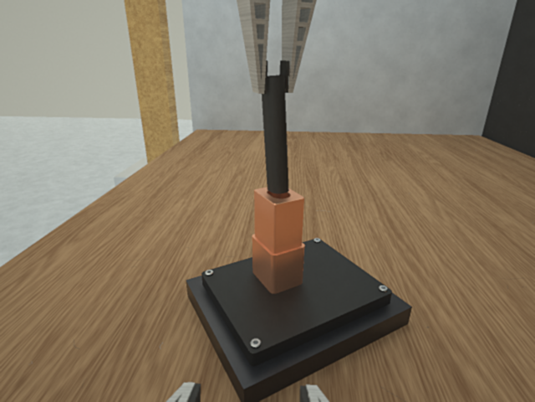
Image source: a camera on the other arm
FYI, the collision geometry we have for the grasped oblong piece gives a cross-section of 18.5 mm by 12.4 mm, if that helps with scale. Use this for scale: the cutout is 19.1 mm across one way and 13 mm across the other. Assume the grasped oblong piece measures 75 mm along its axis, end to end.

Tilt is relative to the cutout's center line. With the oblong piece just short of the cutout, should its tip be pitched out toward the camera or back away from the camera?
Back away from the camera
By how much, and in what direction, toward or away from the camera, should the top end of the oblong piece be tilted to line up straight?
3° toward the camera
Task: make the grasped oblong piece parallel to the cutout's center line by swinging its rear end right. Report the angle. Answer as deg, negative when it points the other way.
4
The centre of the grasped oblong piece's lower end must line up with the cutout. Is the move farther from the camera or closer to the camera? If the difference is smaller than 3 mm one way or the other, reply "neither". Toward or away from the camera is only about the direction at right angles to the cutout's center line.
neither
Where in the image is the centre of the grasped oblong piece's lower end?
[277, 189]
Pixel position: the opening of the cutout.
[278, 193]
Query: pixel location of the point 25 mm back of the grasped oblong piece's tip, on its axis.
[276, 154]
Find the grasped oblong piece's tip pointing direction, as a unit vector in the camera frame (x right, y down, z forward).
[0.06, 0.94, 0.34]
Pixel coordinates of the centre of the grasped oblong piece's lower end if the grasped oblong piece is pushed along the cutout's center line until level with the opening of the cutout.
[277, 192]
